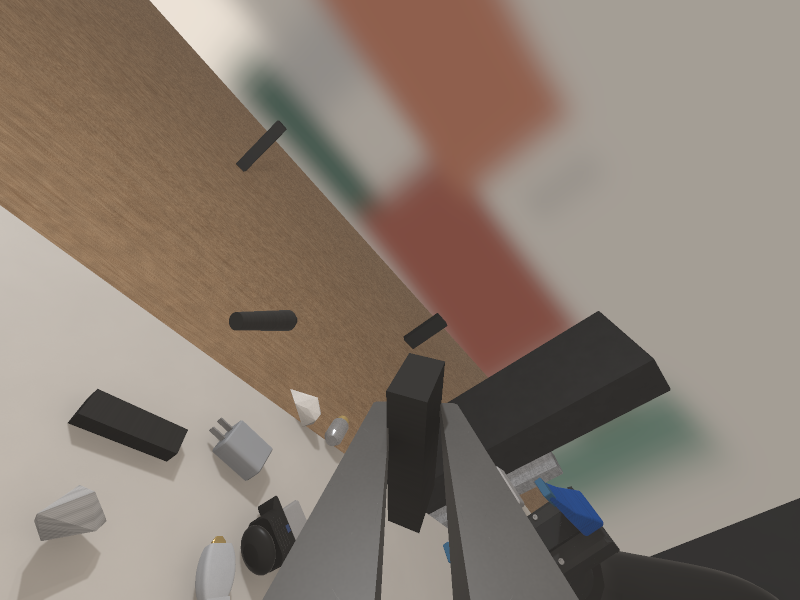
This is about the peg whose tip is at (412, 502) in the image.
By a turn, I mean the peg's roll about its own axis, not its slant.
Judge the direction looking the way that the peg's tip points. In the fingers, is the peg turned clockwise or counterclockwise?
clockwise
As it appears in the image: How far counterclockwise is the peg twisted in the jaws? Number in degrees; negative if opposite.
-20
